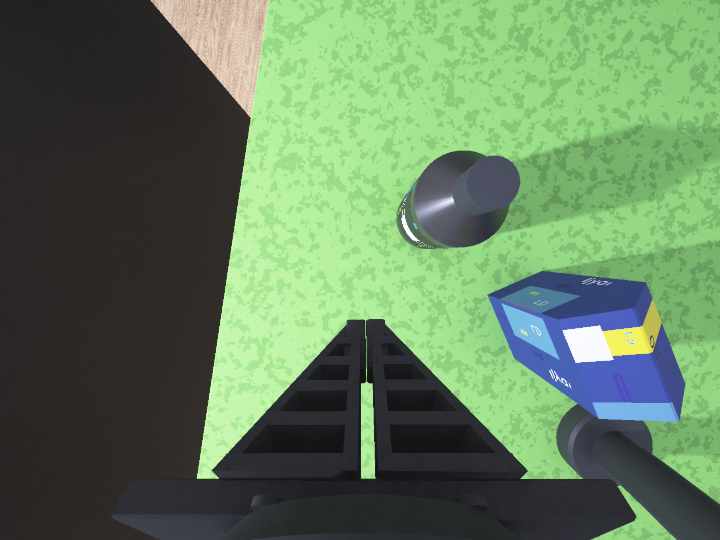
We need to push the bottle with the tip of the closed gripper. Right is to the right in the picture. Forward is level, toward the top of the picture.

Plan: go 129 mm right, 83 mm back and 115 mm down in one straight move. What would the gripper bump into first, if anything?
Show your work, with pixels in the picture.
Path of the gripper's tip: (365, 326) to (519, 384)
Height above the table: 191 mm to 76 mm
Nothing is in the way.
Answer: Nothing
